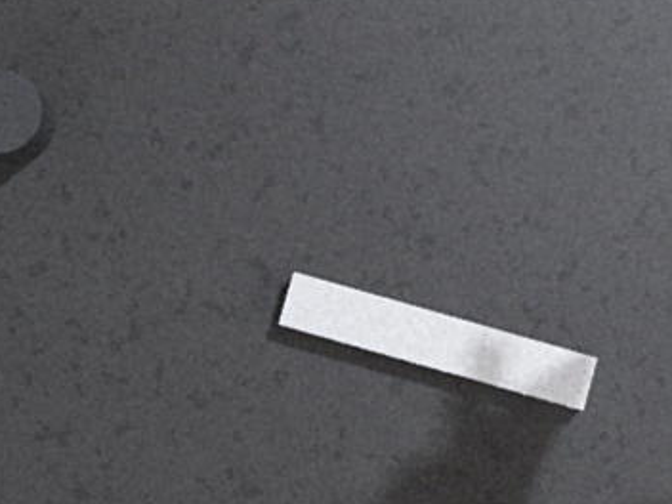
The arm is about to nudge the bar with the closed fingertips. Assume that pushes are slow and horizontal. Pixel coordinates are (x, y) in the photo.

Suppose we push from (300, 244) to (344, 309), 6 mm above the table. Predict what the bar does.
It slides, and turns counterclockwise by about 10° (seen from above).
